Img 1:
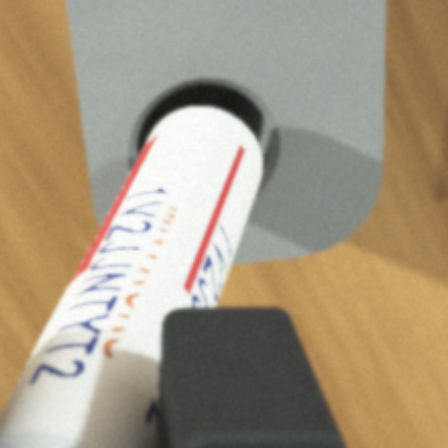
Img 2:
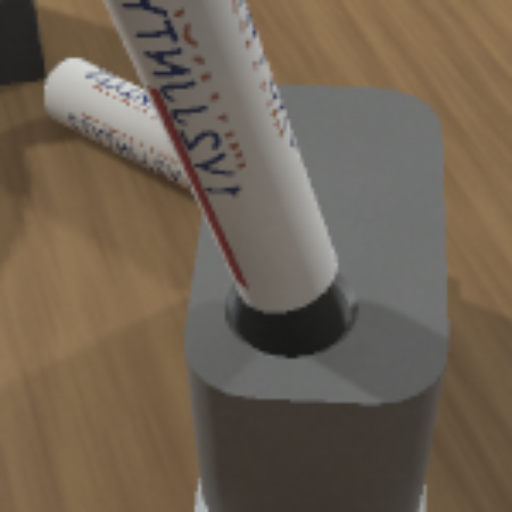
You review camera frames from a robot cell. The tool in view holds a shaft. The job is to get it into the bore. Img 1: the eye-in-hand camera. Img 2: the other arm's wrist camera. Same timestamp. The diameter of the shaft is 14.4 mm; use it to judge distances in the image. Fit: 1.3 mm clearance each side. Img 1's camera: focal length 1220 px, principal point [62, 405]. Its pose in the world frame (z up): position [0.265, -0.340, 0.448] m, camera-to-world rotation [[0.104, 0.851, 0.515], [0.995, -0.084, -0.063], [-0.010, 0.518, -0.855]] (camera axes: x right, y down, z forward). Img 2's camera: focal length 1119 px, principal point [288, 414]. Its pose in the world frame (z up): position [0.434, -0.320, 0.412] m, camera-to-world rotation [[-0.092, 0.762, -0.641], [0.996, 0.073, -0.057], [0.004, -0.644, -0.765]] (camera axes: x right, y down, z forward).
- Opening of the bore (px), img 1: [203, 151]
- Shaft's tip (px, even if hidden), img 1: [205, 156]
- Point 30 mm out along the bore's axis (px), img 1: [230, 266]
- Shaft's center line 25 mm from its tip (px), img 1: [162, 254]
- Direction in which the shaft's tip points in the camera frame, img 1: [0.28, -0.58, 0.77]
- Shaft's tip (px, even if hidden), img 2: [291, 283]
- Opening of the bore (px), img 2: [291, 307]
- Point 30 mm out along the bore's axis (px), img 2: [291, 143]
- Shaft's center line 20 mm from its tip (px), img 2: [248, 177]
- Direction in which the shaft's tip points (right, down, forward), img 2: [0.28, 0.58, 0.76]
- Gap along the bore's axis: 4 mm
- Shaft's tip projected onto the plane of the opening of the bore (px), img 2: [291, 301]
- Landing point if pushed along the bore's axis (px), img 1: [203, 144]
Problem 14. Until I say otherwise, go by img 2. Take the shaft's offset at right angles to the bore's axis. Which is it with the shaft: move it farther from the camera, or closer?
Move it closer to the camera, 1 mm.
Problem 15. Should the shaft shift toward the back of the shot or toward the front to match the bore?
Toward the front
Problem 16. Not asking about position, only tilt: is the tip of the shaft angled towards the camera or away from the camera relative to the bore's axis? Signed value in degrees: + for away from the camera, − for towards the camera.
-1
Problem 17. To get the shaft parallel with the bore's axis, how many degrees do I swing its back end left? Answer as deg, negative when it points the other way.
-16
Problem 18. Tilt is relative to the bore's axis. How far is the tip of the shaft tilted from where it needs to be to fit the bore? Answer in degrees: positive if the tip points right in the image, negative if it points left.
+16°
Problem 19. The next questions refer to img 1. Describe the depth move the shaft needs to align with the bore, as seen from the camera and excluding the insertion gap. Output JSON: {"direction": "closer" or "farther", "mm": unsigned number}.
{"direction": "farther", "mm": 1}
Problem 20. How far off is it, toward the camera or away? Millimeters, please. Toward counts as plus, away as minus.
+1 mm
